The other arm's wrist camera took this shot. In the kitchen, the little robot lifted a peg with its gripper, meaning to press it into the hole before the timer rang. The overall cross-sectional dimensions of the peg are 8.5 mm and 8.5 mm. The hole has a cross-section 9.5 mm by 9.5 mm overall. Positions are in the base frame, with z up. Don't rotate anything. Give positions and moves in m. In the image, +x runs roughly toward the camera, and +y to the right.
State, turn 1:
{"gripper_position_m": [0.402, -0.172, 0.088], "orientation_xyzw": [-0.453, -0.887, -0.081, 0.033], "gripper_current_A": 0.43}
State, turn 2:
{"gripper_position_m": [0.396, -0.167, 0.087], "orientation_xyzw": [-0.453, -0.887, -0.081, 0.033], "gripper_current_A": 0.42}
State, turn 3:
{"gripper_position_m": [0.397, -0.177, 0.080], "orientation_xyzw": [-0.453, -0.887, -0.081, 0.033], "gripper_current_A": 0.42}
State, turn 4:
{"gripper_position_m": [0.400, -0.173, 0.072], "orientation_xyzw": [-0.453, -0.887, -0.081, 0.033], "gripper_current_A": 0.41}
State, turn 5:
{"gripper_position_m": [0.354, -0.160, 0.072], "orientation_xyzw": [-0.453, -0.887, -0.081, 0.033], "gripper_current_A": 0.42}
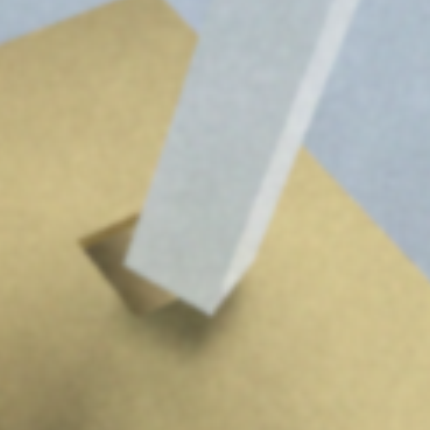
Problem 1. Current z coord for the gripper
0.072 m

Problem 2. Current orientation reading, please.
[-0.453, -0.887, -0.081, 0.033]

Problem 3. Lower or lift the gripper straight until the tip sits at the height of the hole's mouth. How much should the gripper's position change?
[0.000, 0.000, -0.003]
